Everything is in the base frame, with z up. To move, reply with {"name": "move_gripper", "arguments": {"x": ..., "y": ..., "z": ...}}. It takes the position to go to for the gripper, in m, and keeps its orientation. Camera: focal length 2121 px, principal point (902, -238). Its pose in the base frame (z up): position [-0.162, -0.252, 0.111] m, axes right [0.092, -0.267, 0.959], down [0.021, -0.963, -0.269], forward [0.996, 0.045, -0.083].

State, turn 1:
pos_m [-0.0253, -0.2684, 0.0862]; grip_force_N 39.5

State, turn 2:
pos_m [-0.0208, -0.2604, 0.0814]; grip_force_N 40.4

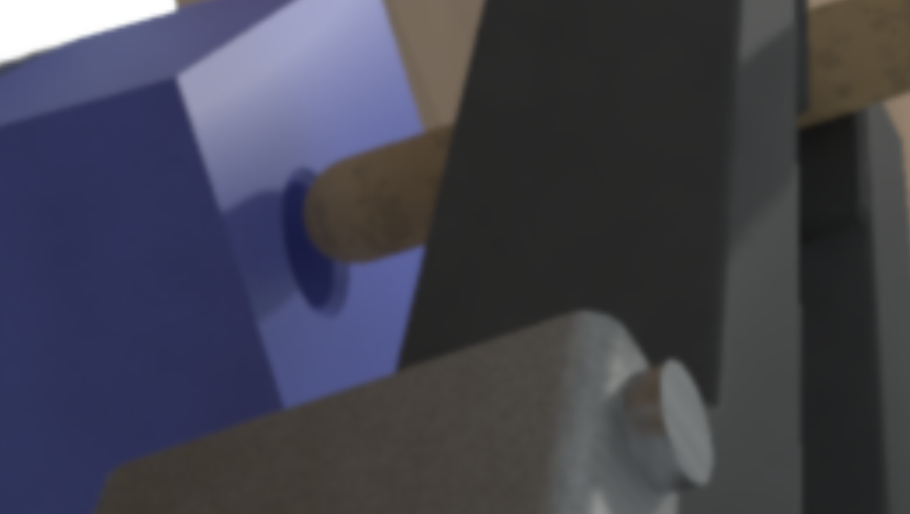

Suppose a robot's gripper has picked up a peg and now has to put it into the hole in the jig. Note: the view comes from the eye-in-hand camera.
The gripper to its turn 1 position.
{"name": "move_gripper", "arguments": {"x": -0.0253, "y": -0.2684, "z": 0.0862}}
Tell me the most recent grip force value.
40.4 N
